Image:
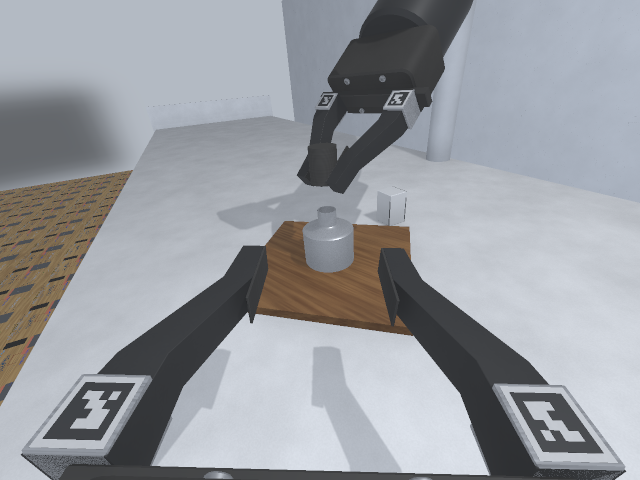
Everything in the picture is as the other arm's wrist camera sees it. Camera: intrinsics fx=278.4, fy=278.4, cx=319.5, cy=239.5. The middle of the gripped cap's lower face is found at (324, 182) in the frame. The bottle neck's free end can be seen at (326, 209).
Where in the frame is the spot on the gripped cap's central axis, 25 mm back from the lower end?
(322, 149)
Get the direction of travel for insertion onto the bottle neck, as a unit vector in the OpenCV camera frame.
[0.07, 0.87, 0.49]
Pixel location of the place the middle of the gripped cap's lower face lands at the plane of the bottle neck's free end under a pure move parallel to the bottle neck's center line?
(326, 209)
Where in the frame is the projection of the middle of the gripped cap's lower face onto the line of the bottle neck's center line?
(324, 182)
